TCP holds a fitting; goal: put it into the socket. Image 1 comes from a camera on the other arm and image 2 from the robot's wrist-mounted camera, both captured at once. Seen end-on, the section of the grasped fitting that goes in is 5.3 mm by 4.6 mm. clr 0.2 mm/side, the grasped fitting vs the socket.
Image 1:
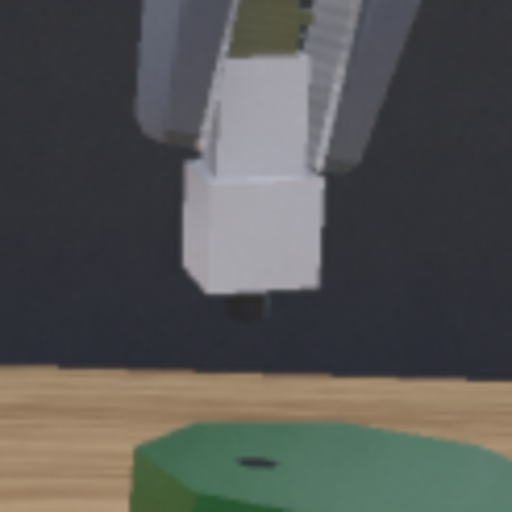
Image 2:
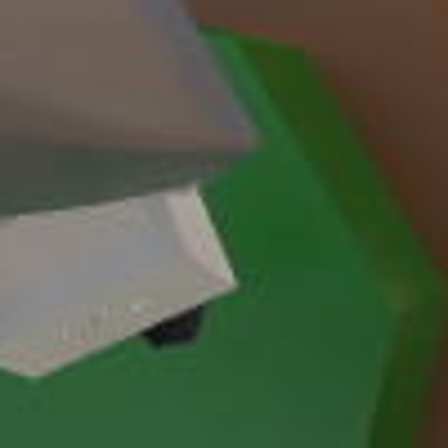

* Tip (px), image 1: (248, 316)
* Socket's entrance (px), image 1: (257, 462)
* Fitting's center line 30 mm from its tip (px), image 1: (256, 61)
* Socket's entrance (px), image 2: (166, 308)
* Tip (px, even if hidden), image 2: (120, 256)
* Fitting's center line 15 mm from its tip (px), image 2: (53, 219)
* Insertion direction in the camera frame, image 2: [0.23, -0.05, 0.97]
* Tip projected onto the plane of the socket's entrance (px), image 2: (198, 242)
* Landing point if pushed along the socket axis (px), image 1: (233, 468)
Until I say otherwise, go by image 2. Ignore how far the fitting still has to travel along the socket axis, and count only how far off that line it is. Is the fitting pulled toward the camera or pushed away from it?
pulled
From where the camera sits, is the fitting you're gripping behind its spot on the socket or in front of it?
In front
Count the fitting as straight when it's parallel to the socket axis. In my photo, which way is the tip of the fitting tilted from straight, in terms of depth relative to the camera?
Away from the camera
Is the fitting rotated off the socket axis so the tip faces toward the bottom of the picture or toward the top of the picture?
Down
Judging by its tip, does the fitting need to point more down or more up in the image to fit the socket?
up
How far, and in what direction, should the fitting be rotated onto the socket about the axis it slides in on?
16 degrees clockwise
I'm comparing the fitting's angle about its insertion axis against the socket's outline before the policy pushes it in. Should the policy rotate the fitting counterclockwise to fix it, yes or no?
No.
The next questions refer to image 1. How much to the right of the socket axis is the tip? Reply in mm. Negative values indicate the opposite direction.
-2.8
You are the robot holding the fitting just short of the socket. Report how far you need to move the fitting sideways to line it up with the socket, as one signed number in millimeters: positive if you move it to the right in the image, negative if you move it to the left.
+2.8 mm
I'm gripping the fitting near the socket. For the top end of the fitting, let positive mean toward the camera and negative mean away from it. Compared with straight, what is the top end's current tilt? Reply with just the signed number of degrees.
10
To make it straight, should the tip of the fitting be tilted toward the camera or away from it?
The tip should be tilted 10° toward the camera.
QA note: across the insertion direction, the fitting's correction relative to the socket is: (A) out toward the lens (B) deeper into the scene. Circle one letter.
B
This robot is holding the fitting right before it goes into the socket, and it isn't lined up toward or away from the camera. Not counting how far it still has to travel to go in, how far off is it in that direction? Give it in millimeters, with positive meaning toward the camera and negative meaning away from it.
+4.2 mm
